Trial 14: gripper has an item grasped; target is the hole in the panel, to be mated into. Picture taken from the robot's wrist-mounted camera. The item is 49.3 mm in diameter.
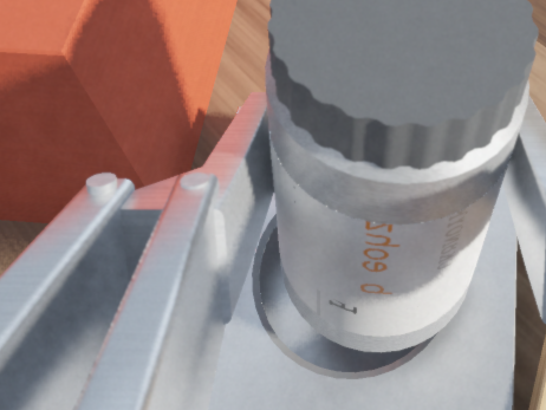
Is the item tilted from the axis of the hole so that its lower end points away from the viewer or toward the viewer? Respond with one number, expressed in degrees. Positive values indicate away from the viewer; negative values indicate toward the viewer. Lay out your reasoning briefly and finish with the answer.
If it were straight, the item would be seen about 20° from end-on
It's seen about 26° from end-on
Its upper end leans 26 - 20 = 6° away from the viewer, so its lower end points toward the viewer
=> -6
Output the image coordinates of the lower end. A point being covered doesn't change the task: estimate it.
(376, 256)
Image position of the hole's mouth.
(354, 267)
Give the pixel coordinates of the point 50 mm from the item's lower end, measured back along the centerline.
(389, 146)
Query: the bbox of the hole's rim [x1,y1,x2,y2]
[259, 179, 449, 371]
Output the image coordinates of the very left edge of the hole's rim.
(258, 280)
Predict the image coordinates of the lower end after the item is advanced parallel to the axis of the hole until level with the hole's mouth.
(377, 266)
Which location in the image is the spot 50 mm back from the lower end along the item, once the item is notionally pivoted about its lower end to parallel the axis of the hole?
(369, 167)
